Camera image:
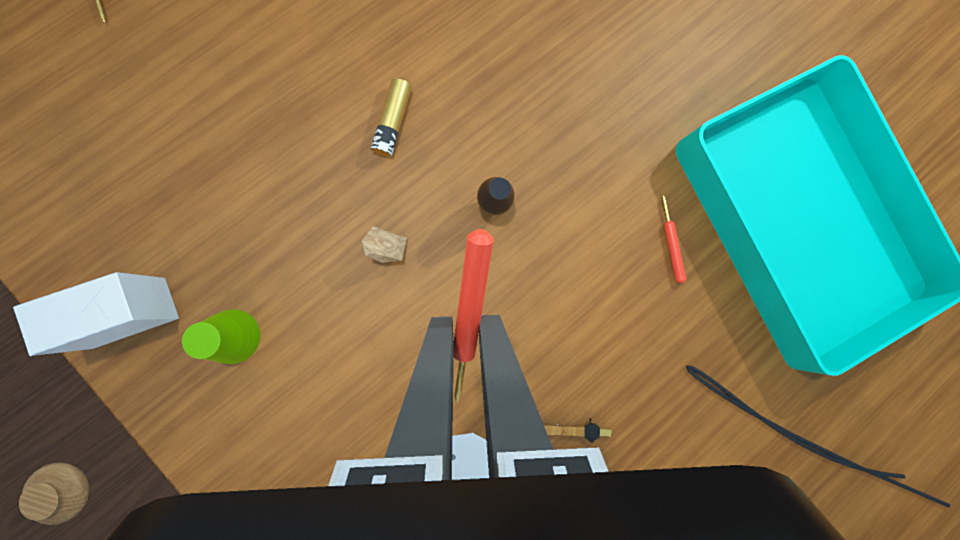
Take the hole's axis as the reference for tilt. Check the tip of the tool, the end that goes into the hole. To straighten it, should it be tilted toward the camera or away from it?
Toward the camera

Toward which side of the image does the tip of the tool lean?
Left

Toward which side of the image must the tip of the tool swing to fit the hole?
Right
